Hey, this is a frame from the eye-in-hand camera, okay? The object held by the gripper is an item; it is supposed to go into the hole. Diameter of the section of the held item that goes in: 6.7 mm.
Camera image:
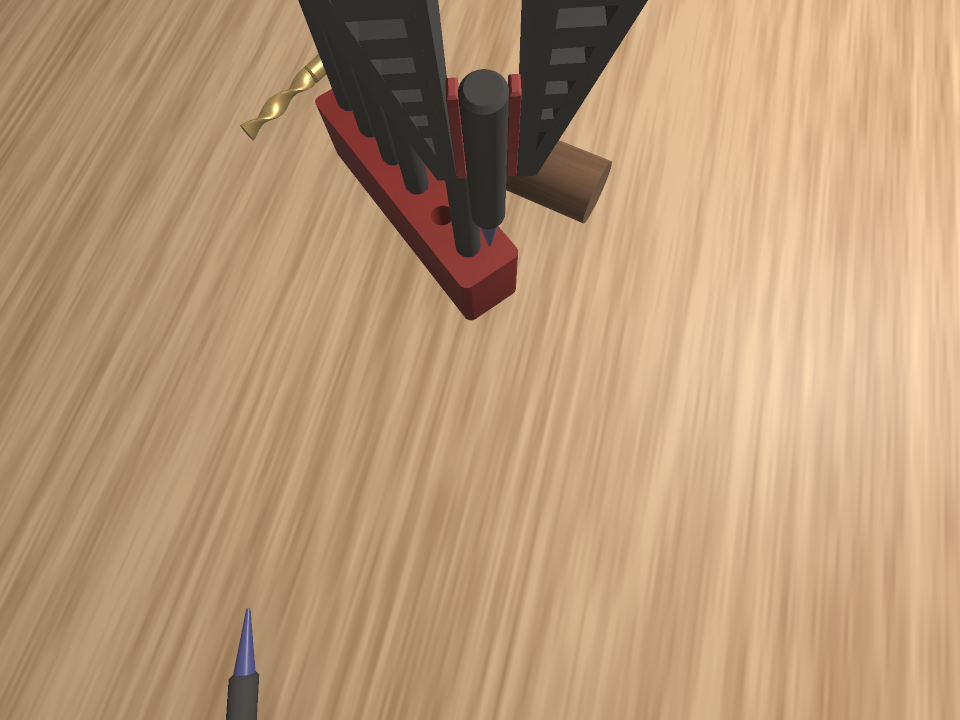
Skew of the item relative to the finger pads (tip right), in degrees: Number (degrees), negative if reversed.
0

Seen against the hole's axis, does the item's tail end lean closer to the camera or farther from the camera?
Closer

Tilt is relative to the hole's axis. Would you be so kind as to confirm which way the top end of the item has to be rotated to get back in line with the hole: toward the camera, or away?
Away

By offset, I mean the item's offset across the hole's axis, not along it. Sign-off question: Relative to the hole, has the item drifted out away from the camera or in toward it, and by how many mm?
In toward the camera, 28.5 mm

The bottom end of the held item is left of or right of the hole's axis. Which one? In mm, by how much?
Right, 14.3 mm

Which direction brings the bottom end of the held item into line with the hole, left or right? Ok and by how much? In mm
Left, 14.3 mm

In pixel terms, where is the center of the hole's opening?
(442, 215)

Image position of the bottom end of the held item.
(489, 244)

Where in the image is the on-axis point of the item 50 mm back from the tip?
(485, 144)

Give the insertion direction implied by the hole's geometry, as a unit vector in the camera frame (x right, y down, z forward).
[0.05, 0.31, 0.95]

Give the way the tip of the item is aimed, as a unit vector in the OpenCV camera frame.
[0.04, 0.17, 0.98]

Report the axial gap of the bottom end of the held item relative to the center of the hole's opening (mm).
23.4 mm

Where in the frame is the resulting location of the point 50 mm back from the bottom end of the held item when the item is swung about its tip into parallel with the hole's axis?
(484, 114)

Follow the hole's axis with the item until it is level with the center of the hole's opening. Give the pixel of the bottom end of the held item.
(490, 280)
